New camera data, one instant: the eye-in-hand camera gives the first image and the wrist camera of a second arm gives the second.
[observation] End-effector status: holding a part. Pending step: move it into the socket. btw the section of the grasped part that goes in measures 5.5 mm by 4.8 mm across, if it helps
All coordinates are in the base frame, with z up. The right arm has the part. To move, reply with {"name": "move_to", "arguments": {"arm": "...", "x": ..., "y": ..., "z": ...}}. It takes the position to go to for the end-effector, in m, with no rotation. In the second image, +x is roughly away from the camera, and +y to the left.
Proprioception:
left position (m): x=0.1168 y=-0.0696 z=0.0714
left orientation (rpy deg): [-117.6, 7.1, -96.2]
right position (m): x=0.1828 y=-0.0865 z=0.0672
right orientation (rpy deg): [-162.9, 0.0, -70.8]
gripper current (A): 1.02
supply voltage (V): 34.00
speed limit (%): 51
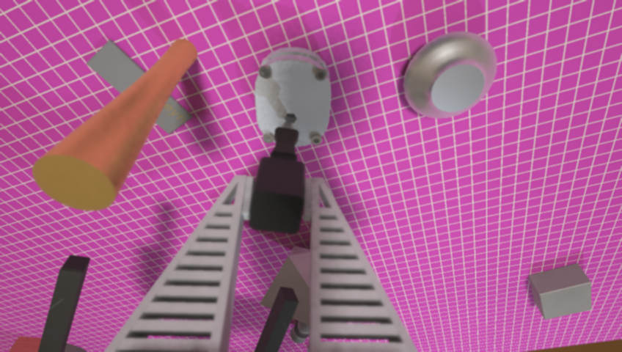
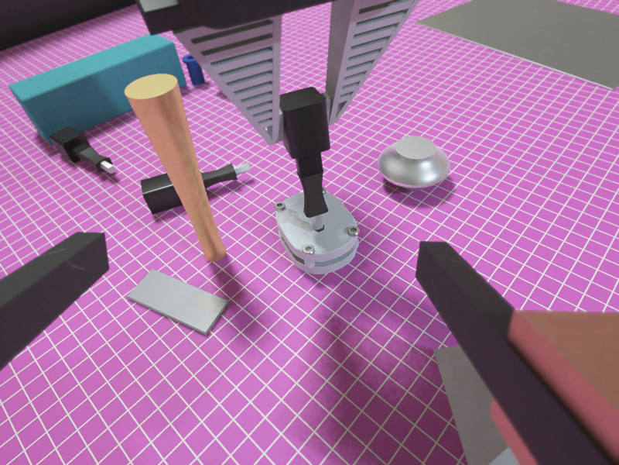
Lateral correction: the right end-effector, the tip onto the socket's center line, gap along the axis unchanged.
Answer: {"name": "move_to", "arguments": {"arm": "right", "x": 0.1853, "y": -0.0869, "z": 0.0672}}

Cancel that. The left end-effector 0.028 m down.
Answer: {"name": "move_to", "arguments": {"arm": "left", "x": 0.1168, "y": -0.0696, "z": 0.0434}}

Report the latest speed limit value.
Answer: 51%
